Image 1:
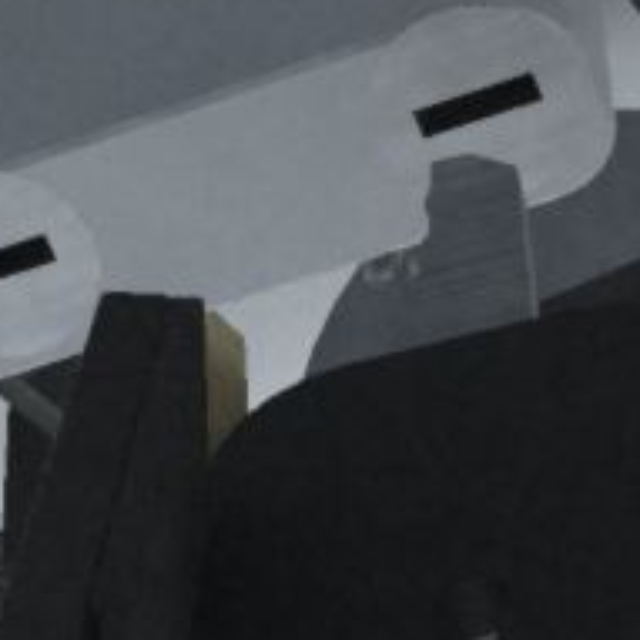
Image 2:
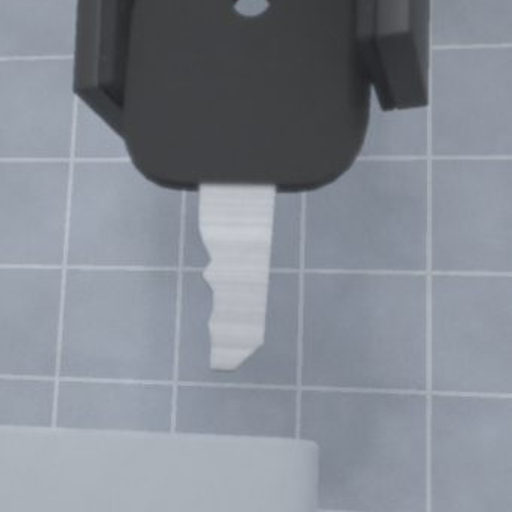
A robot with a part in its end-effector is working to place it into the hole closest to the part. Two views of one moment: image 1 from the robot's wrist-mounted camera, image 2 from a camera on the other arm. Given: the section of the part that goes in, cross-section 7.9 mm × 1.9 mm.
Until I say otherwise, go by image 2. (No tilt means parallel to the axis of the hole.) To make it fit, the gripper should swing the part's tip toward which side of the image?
Right
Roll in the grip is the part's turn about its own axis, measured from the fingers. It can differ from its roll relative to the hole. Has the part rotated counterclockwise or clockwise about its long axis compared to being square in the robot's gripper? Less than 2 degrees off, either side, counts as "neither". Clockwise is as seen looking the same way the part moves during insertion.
Counterclockwise
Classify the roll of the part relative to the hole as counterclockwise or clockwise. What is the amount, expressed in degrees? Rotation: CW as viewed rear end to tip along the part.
6 degrees clockwise
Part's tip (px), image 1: (454, 171)
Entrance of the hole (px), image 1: (477, 105)
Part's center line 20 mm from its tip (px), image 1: (464, 363)
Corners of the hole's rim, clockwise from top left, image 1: (411, 110), (532, 70), (543, 99), (423, 139)
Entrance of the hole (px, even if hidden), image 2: (233, 441)
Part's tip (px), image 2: (222, 370)
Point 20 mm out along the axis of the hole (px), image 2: (240, 252)
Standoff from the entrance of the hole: 0.74 cm
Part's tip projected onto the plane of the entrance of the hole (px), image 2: (219, 440)
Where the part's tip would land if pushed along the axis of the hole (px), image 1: (456, 111)
